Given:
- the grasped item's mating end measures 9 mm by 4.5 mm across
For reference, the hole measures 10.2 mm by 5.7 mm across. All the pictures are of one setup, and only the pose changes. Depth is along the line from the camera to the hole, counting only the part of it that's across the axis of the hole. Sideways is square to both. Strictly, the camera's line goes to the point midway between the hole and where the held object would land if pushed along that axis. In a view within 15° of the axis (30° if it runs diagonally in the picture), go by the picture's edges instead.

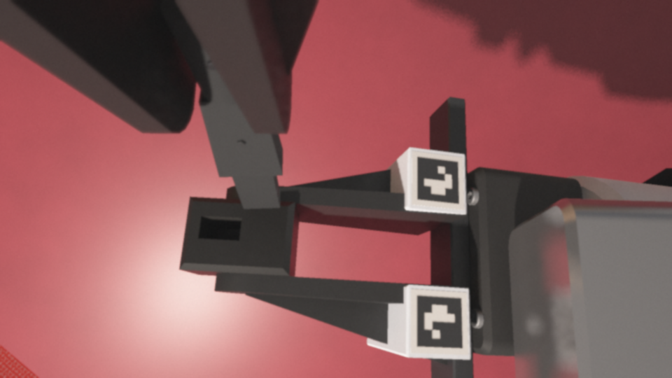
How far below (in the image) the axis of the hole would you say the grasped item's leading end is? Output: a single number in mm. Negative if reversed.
-6.9
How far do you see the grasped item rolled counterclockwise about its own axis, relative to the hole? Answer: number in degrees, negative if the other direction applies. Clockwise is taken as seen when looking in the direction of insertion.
5.3
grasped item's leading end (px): [262, 200]
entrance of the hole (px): [220, 228]

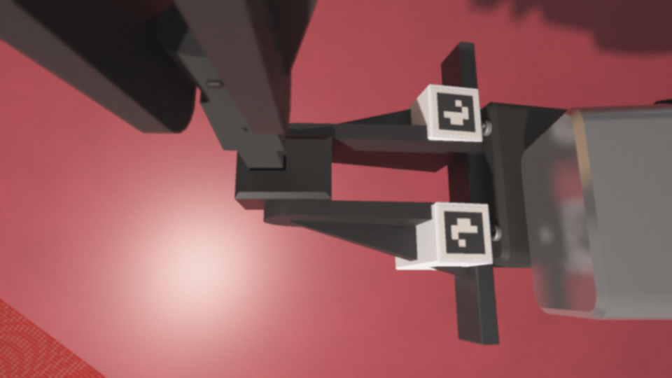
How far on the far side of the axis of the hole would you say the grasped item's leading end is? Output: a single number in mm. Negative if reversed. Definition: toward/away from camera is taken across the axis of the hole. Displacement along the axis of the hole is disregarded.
-2.5
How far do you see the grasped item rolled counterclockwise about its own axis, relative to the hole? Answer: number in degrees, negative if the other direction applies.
0.0
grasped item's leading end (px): [266, 159]
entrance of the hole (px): [268, 161]

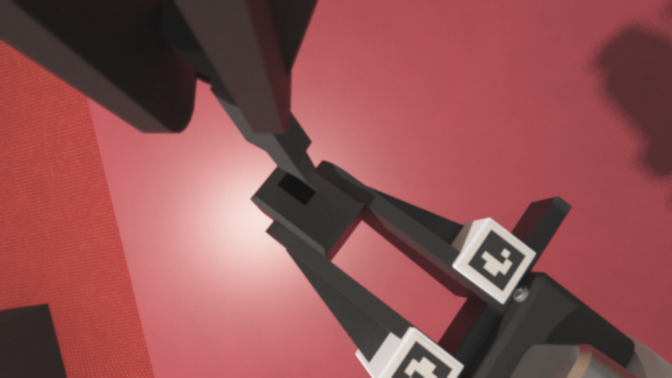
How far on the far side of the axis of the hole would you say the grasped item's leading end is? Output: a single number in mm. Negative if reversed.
1.4
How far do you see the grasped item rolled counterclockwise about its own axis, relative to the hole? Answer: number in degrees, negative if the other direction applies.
6.4
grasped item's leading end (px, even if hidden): [297, 167]
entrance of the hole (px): [297, 187]

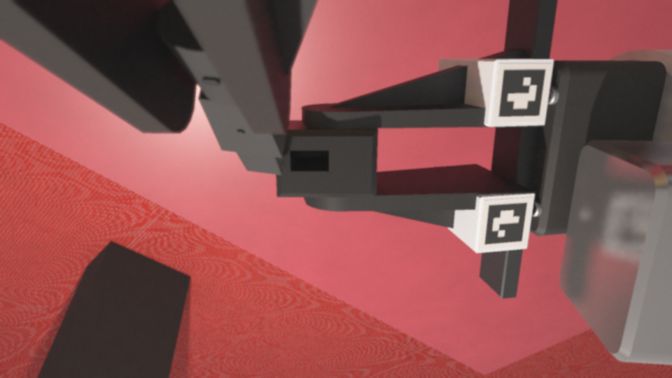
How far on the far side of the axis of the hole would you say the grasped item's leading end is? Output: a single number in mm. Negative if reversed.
5.6
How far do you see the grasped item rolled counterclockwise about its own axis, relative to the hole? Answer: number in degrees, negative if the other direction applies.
-7.3
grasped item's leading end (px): [265, 165]
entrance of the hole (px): [309, 161]

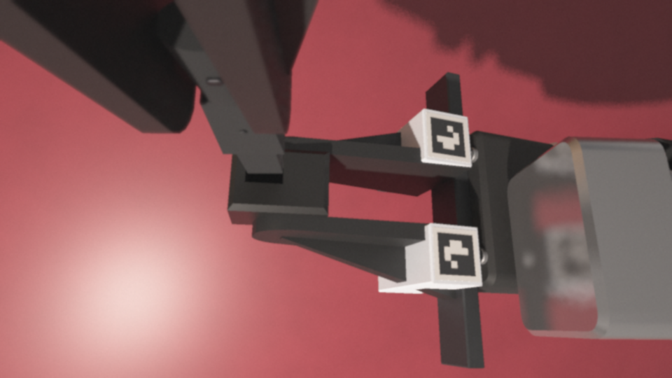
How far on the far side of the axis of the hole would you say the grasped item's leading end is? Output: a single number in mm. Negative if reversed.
0.1
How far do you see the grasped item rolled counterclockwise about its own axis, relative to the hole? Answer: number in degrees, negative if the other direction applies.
0.9
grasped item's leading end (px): [265, 165]
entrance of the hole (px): [264, 173]

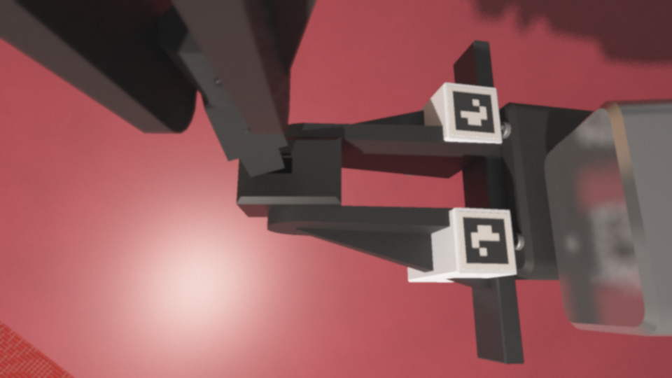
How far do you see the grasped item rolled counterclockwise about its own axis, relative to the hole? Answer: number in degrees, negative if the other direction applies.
16.5
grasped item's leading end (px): [265, 164]
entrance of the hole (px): [272, 163]

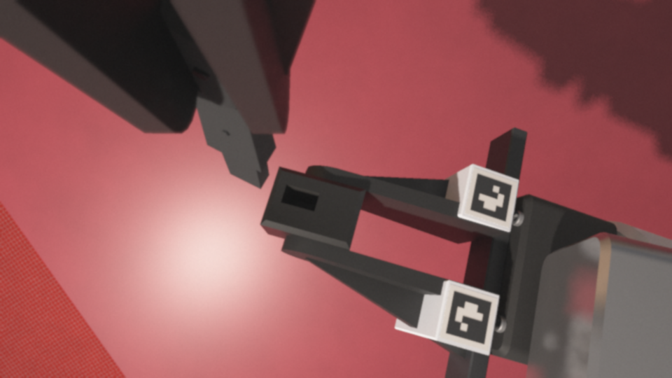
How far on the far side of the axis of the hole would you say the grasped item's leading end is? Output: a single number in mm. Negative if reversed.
6.6
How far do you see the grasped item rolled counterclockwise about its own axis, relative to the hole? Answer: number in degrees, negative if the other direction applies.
-11.0
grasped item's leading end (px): [250, 175]
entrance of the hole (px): [300, 197]

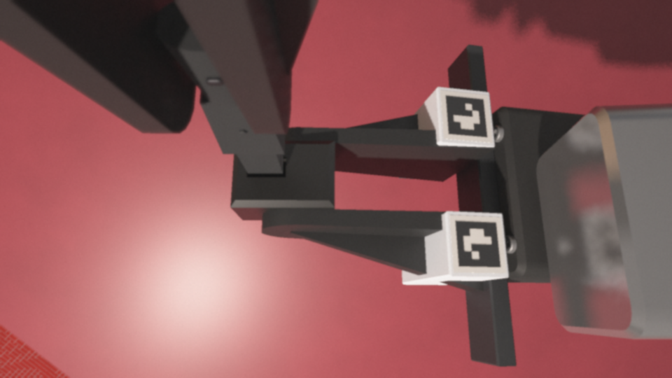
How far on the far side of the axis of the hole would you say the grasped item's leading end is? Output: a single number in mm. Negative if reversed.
0.0
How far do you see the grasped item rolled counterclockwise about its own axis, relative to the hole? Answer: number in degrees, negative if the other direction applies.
0.0
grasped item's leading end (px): [265, 165]
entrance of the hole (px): [266, 167]
